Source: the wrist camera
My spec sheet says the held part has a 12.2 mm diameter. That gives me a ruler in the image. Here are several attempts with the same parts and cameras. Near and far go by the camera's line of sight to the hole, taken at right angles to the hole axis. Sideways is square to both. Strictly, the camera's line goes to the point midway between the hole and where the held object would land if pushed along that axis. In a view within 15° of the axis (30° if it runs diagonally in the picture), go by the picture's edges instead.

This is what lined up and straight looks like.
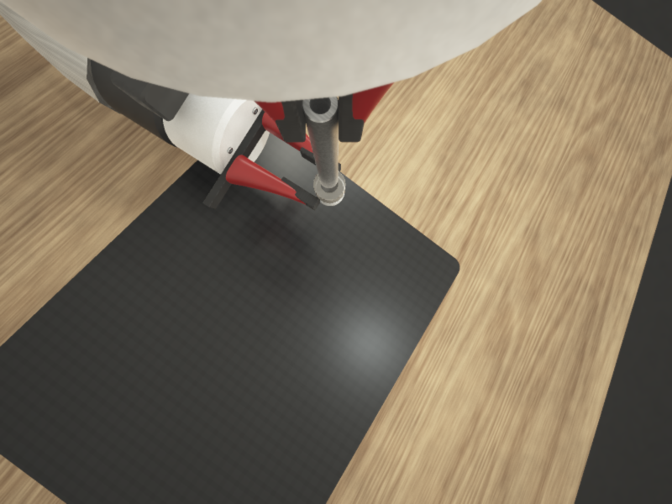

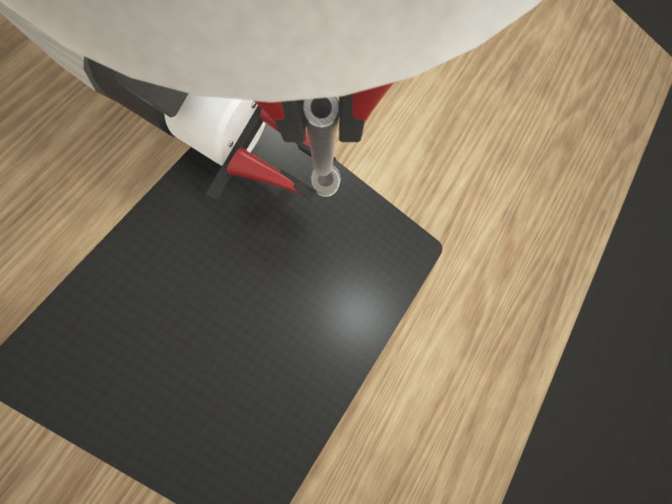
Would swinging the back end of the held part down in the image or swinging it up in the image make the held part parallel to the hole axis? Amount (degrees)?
0 degrees
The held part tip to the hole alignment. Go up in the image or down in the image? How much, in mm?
2.6 mm down

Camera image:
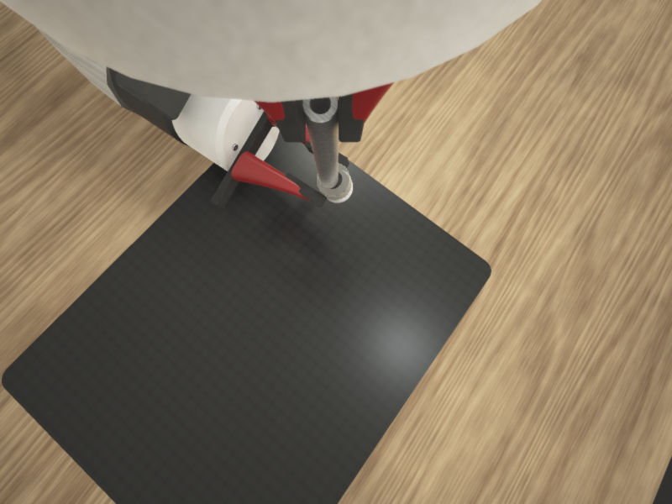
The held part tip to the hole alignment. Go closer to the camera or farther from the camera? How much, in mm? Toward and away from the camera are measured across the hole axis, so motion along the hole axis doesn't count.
1.3 mm closer

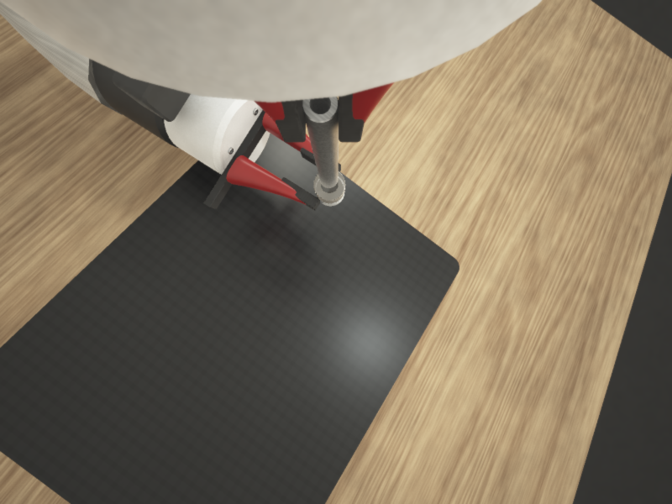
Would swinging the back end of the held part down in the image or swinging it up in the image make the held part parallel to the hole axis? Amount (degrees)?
0 degrees
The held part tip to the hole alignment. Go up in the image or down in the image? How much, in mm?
0.0 mm

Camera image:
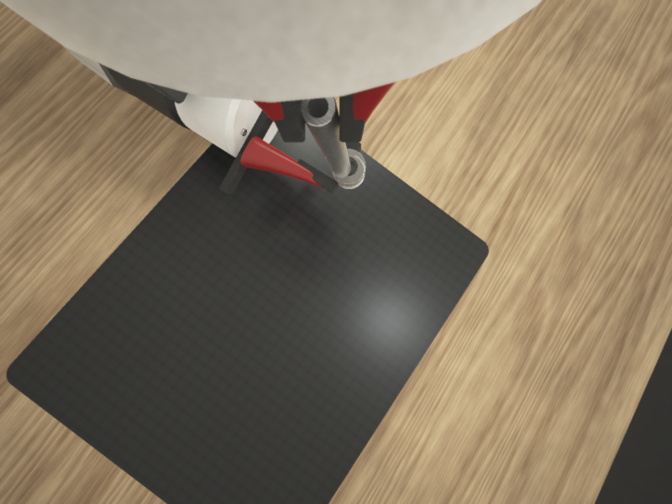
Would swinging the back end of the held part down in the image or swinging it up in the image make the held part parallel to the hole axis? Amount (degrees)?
0 degrees
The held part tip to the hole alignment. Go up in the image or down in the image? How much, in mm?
1.5 mm up

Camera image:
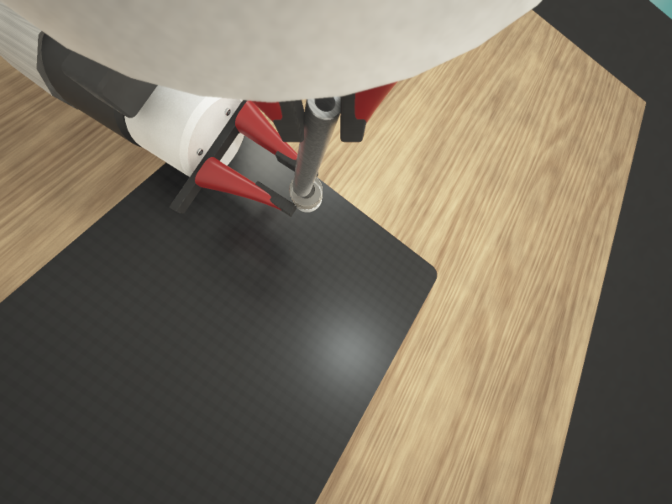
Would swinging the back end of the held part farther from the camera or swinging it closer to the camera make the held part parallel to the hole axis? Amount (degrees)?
1 degree closer
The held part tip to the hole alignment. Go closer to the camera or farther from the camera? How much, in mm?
0.4 mm farther

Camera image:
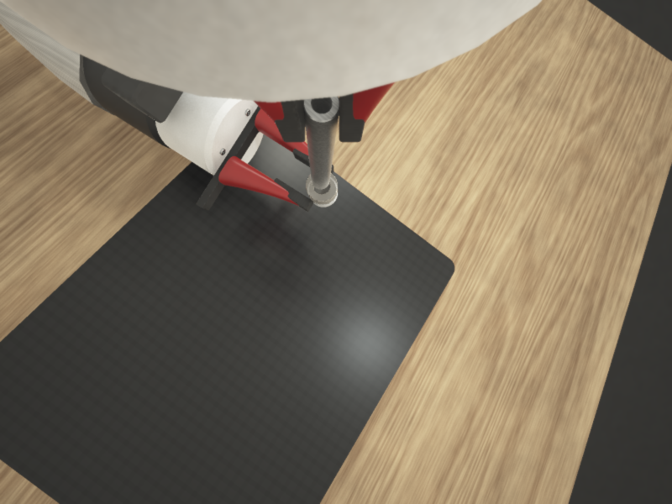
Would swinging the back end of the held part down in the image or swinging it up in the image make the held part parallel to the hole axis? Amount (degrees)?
1 degree down
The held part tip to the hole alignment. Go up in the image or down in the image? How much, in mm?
0.0 mm

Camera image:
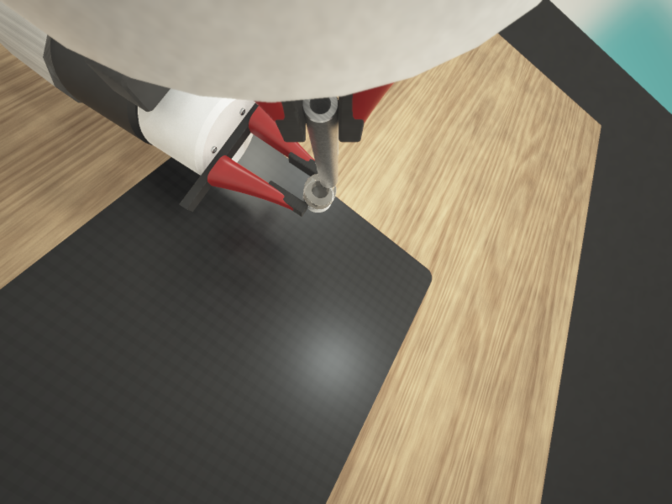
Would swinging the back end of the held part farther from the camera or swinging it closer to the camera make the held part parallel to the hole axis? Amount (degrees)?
7 degrees farther
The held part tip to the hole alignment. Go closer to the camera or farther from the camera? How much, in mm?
4.8 mm closer
